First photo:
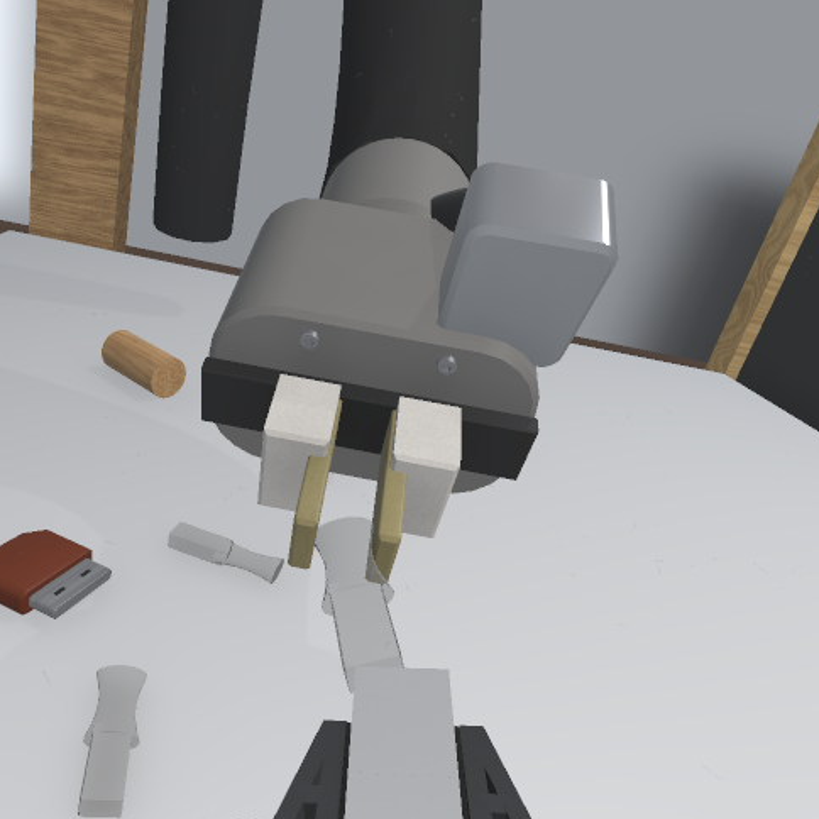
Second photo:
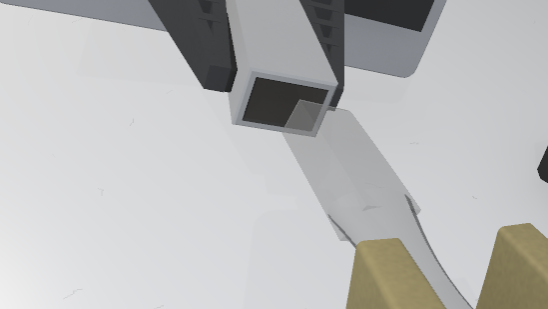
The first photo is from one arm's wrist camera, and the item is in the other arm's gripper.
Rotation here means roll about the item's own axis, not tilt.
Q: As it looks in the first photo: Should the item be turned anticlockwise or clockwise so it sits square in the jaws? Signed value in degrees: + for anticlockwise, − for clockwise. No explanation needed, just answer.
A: -21.6
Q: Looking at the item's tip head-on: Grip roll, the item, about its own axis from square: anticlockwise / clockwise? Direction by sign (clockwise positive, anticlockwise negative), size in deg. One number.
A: -21.6
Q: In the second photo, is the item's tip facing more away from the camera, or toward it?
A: away
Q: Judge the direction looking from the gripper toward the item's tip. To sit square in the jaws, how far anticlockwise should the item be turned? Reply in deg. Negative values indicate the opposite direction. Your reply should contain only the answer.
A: 21.6
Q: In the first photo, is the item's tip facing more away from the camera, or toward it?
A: toward
